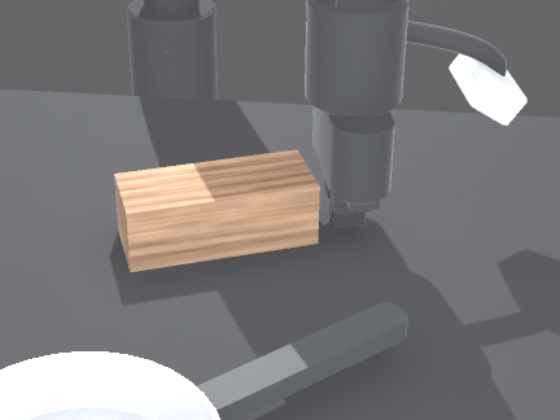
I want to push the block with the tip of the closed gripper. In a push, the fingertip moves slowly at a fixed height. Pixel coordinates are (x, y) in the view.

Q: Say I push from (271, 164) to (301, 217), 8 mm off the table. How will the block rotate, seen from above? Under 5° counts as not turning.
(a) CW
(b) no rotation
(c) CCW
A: a
